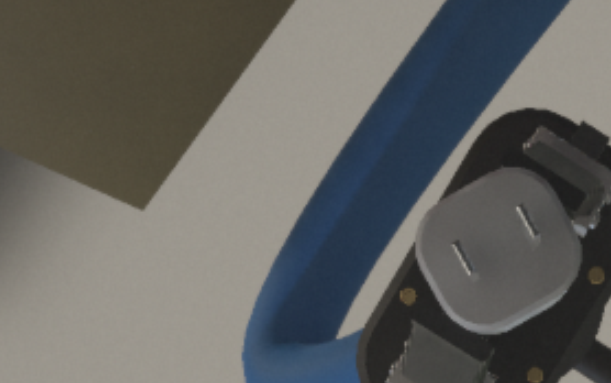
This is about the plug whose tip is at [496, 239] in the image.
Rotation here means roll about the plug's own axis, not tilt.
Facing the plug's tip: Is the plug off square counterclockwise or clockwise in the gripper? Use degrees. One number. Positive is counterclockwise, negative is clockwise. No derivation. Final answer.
-29
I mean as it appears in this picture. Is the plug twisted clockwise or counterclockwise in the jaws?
clockwise
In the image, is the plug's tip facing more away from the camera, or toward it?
toward
